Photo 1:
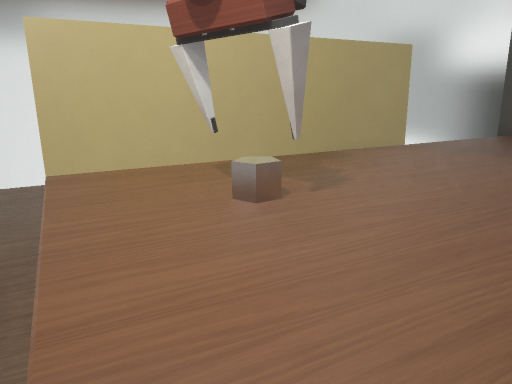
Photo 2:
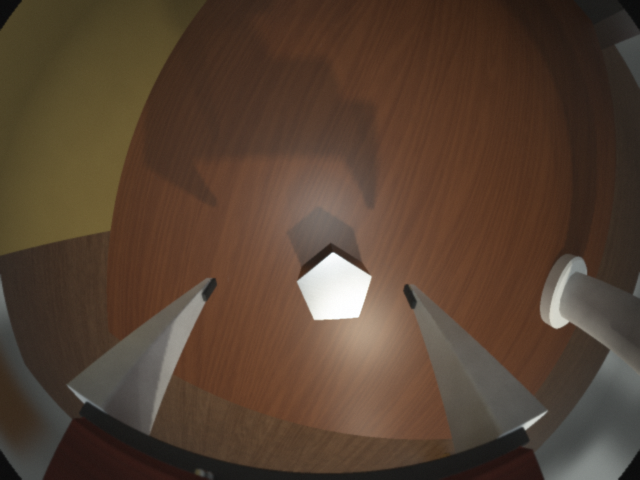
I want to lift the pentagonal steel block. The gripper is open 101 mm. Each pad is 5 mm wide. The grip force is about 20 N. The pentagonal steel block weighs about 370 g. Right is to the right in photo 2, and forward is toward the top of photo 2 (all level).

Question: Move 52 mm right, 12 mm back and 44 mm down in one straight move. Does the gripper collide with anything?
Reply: Yes
